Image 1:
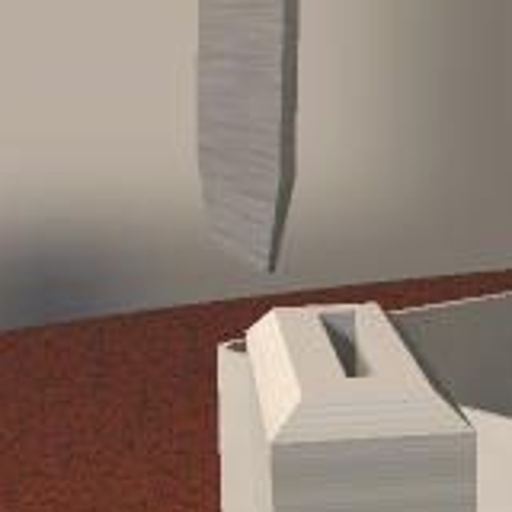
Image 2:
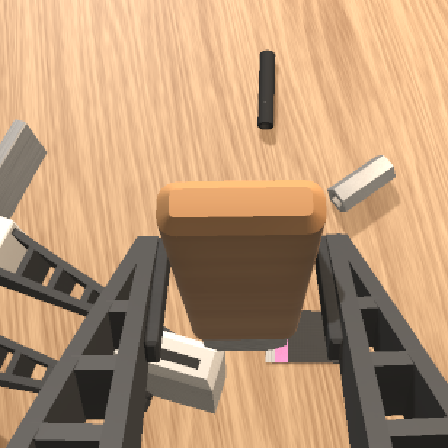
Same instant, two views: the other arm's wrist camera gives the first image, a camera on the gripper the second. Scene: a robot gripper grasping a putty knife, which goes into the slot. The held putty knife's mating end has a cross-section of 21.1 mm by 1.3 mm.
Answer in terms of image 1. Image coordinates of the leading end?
[241, 260]
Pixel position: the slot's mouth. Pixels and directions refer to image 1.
[351, 341]
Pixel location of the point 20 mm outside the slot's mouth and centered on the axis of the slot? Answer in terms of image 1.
[342, 59]
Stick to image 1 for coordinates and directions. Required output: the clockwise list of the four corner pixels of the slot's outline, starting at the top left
[317, 312], [355, 310], [392, 375], [346, 377]
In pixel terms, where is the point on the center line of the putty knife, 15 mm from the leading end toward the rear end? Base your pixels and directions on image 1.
[243, 82]
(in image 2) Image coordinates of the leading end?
[245, 349]
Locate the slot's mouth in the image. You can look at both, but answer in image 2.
[159, 352]
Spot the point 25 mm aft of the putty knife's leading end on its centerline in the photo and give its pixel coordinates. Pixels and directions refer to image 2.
[244, 328]
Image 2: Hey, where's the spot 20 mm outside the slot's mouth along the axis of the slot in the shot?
[151, 333]
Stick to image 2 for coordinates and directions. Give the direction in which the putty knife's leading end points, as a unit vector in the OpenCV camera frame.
[-0.01, 0.29, 0.96]
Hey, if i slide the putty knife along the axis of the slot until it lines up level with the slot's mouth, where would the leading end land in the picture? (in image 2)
[245, 352]
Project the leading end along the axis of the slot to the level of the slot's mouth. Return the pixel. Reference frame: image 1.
[243, 293]
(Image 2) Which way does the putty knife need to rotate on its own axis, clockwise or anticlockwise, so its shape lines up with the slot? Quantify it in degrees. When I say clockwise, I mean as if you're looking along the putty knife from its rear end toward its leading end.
16.8° clockwise
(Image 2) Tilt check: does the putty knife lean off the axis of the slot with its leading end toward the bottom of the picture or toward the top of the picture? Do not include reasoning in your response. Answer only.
Up
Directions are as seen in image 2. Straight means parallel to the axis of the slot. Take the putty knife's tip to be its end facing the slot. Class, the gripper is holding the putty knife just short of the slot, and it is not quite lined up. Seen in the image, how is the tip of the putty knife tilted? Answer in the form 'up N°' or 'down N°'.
up 3.0°
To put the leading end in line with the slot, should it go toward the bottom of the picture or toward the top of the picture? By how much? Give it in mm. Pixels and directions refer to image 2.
0 mm
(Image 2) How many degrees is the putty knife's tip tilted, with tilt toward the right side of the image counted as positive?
1.5°
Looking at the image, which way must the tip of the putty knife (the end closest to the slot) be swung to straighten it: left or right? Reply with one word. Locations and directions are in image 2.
left
